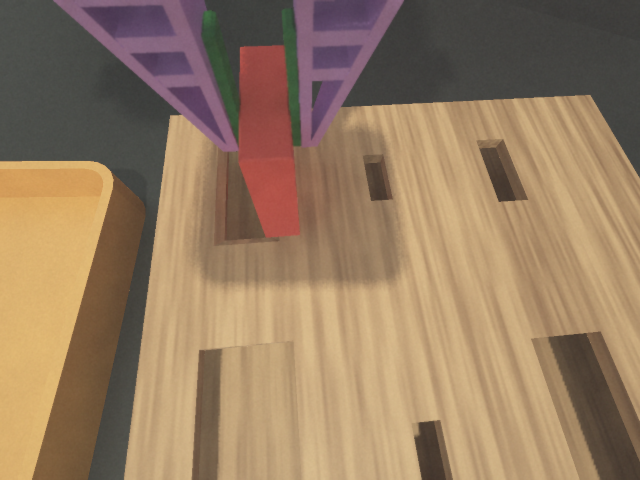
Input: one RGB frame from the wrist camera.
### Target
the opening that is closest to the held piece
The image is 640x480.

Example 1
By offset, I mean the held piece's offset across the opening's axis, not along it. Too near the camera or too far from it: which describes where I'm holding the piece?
Too near the camera.
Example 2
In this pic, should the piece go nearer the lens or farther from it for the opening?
Farther
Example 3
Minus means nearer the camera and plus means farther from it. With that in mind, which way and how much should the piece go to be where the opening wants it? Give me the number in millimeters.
+4.3 mm
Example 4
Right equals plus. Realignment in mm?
-7.7 mm
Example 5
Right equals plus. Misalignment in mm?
7.7 mm
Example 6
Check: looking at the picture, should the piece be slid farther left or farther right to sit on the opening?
Farther left
